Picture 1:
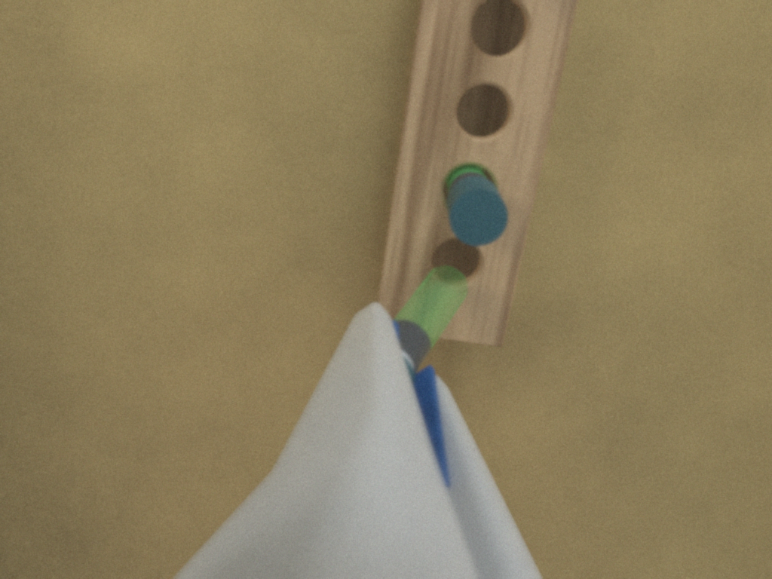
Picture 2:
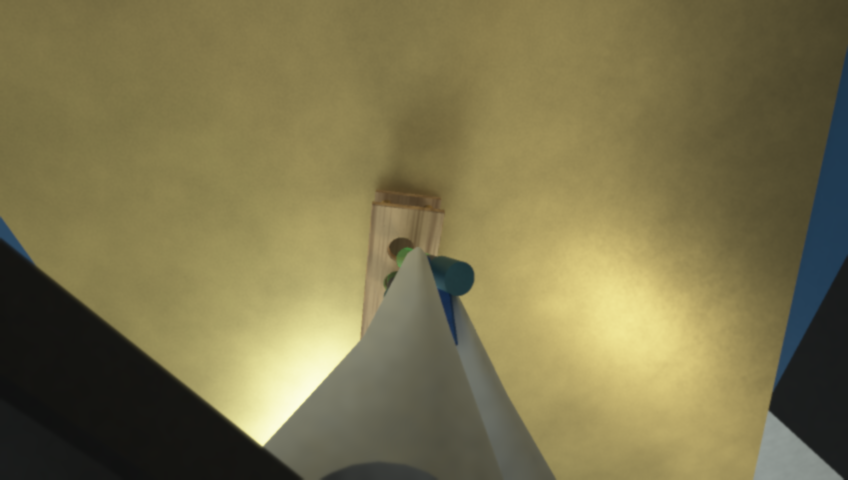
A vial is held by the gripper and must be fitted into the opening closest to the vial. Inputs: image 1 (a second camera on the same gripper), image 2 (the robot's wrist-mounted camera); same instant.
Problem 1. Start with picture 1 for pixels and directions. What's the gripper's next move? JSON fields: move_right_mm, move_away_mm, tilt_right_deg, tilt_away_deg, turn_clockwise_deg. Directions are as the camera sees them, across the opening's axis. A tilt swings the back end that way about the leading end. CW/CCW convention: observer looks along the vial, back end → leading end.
{"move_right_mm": 2.0, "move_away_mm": -0.5, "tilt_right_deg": 27, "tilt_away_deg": -11, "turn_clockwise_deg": 0}

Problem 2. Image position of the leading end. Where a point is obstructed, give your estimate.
(449, 282)

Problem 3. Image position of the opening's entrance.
(456, 263)

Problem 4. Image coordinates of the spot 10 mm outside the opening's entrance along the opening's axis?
(458, 278)

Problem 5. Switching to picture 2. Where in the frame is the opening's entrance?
(401, 249)

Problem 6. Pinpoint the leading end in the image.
(405, 258)

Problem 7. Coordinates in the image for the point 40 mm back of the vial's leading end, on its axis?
(457, 278)

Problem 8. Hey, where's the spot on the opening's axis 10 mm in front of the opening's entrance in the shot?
(400, 260)

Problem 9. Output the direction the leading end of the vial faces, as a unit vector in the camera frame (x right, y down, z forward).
[-0.44, -0.11, 0.89]

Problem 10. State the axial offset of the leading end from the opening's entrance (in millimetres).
10 mm

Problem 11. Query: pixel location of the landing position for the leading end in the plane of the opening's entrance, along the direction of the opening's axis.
(405, 247)

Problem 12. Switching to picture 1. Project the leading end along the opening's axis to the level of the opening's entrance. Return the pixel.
(447, 266)

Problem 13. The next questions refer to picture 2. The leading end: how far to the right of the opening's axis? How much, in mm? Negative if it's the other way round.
2

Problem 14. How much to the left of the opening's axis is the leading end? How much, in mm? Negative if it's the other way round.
-2

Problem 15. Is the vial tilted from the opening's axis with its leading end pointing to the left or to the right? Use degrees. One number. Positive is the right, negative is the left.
-23

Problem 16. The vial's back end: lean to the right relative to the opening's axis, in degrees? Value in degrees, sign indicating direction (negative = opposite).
23
